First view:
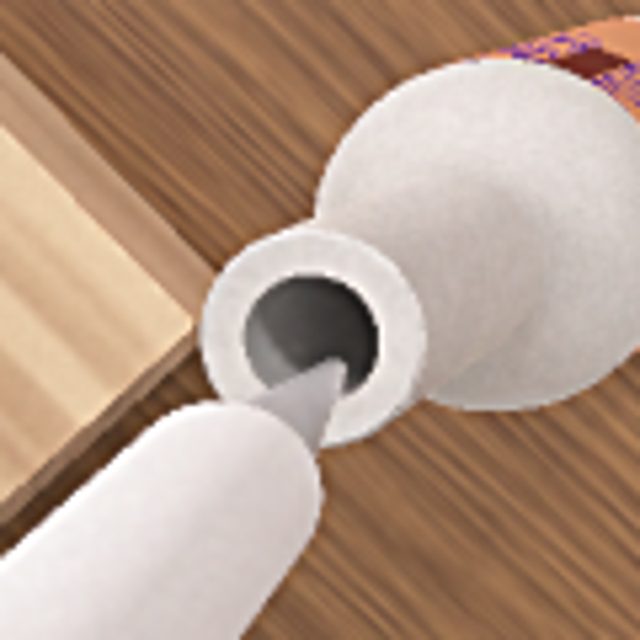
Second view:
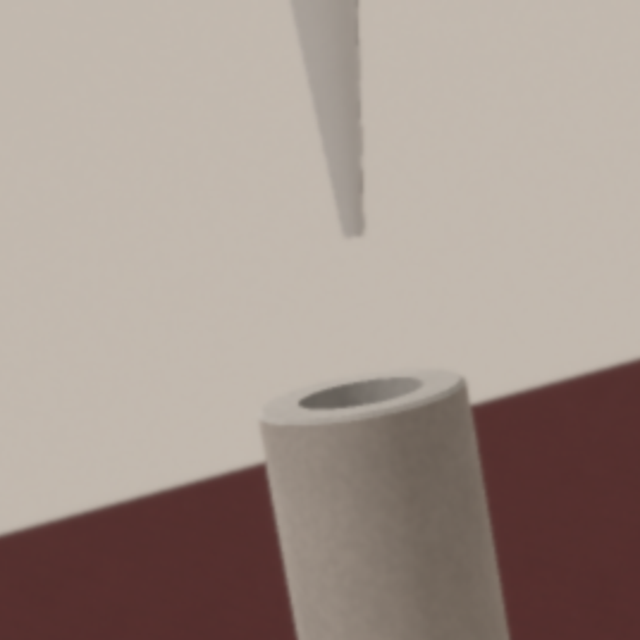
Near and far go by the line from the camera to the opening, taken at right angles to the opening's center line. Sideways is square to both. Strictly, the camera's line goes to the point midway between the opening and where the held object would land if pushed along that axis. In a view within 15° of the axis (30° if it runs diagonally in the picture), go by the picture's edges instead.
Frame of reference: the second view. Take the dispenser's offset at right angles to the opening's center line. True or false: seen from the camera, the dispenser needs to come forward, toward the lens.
True
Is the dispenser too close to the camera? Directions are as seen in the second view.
No.
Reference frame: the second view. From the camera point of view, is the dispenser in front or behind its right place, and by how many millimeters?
Behind, 5 mm
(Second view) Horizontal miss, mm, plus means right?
2 mm
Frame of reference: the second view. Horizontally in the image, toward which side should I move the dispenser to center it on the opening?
The left.
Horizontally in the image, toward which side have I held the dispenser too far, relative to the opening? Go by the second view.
The right.
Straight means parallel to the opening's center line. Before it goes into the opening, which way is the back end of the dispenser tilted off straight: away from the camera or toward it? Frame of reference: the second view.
The back end is tilted 8° away from the camera.
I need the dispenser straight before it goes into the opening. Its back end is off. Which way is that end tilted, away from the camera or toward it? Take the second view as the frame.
Away from the camera.
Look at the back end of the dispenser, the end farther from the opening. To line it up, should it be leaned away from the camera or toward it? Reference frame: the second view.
Toward it
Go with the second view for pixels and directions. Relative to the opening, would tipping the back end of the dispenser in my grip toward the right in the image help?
No
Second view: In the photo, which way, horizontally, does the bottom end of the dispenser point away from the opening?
Left
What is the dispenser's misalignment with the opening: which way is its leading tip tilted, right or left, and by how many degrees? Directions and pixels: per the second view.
Left, 3 degrees
